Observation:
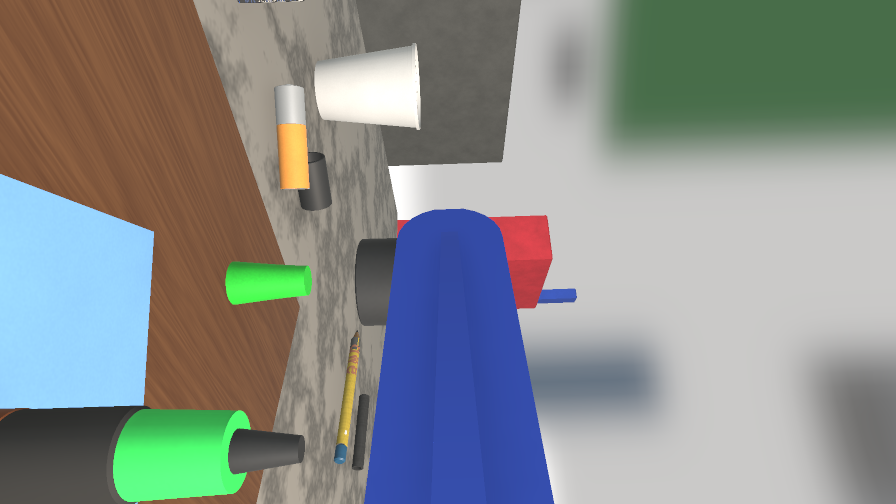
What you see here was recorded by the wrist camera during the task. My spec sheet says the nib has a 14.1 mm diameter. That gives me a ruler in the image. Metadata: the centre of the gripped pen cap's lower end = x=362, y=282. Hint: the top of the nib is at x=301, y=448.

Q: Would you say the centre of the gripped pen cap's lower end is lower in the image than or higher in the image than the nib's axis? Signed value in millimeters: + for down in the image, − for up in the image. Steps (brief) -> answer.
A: Leading end at x=362, y=282, nib at x=301, y=448
Gap along the axis ≈ 7.3 mm
Pushed straight on, it lands at x=326, y=283
Its miss has a component of 162.7 px up in the image
Scale that way ≈ 5.57 px/mm
Offset = 162.7 / 5.57 = 29.2 mm
Answer: -29.2
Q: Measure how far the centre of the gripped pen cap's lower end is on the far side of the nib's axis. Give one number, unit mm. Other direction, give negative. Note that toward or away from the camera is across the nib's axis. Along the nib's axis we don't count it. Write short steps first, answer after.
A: Leading end at x=362, y=282, nib at x=301, y=448
Gap along the axis ≈ 7.3 mm
Pushed straight on, it lands at x=326, y=283
Its miss has a component of 22.9 px away from the camera
Scale that way ≈ 1.37 px/mm
Offset = 22.9 / 1.37 = 16.7 mm
Answer: 16.7
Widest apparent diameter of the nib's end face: 28 px
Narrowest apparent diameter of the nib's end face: 7 px
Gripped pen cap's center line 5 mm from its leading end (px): x=387, y=281
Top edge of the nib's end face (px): x=301, y=435
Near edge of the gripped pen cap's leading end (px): x=354, y=276
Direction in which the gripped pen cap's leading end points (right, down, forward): [-1.00, 0.03, 0.02]
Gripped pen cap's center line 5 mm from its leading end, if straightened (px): x=387, y=281
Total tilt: 1°
